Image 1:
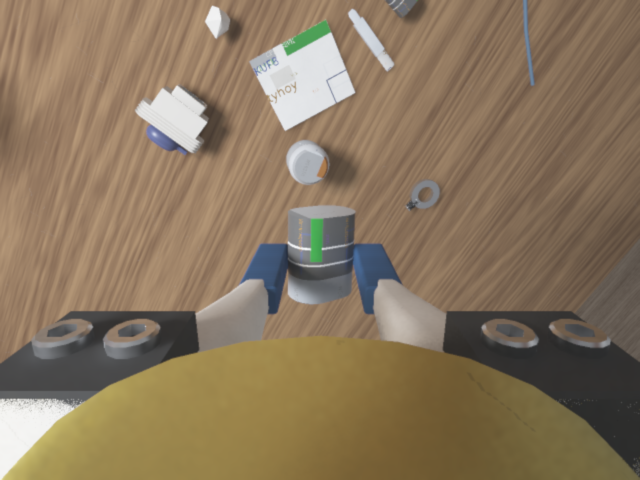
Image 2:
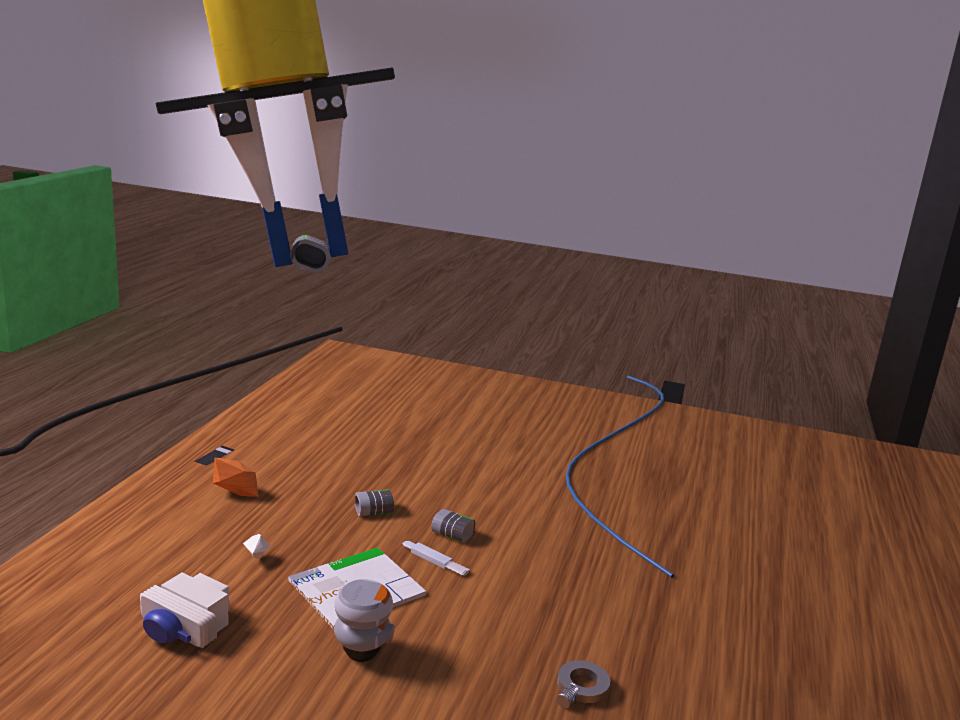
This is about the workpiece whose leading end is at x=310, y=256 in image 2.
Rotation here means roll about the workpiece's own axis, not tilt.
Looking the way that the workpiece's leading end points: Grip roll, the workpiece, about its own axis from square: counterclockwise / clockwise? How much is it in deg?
counterclockwise, 31.4°
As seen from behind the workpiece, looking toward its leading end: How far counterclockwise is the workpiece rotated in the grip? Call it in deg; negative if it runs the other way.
31.4
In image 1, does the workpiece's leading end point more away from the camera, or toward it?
away
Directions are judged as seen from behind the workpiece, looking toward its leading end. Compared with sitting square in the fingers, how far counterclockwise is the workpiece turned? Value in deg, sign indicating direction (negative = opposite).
31.4
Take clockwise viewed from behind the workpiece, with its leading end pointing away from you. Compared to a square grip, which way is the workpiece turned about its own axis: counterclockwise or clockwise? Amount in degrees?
counterclockwise, 31.4°
